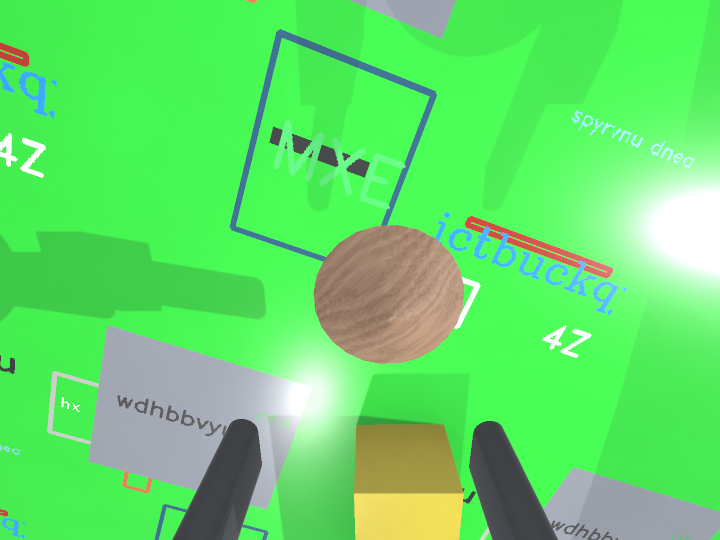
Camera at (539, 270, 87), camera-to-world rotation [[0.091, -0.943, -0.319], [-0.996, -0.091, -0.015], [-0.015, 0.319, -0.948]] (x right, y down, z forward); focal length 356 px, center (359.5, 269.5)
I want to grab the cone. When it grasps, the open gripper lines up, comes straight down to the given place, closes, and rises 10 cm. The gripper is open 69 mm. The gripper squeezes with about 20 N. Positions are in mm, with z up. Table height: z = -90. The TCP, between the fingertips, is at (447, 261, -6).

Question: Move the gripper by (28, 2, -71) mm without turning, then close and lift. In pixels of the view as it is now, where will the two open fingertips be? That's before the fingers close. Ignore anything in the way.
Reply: (297, 288) and (437, 288)

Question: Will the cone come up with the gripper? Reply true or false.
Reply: false
